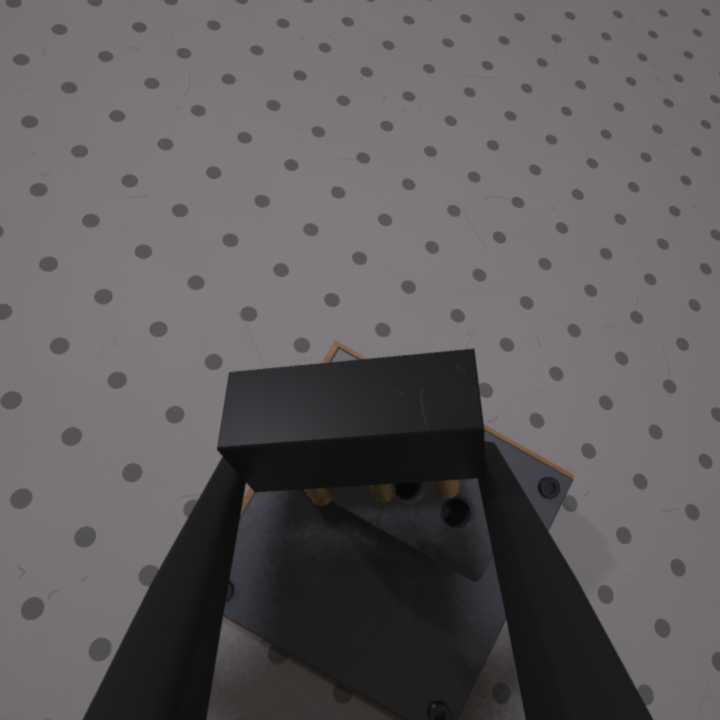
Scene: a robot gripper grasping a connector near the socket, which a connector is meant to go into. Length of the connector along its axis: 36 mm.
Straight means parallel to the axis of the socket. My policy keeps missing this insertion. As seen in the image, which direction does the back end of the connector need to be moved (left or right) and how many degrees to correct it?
Right, 14 degrees

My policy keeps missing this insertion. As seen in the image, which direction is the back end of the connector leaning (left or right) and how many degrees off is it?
Left, 14 degrees

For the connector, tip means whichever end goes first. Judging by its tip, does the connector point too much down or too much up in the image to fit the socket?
down

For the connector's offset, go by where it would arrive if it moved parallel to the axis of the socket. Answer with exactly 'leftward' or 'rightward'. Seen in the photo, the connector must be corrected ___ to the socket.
rightward

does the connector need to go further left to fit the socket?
no

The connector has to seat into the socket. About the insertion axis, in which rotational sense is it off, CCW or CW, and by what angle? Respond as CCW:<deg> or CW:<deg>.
CCW:30

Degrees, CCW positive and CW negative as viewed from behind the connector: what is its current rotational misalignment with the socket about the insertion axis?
30°
